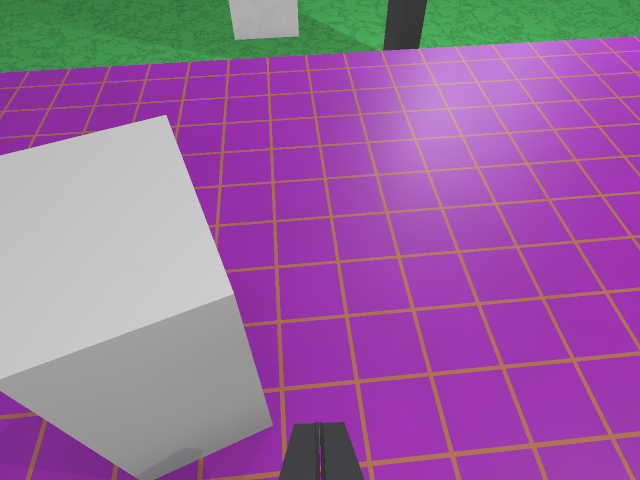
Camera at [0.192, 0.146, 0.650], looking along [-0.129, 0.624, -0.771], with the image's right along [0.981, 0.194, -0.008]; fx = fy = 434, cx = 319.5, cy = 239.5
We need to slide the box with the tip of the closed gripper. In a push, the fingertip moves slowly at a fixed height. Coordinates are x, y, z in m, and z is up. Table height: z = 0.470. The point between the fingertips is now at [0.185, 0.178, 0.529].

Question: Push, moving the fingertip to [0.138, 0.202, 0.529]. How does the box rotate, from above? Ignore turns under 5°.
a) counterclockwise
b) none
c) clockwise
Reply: b
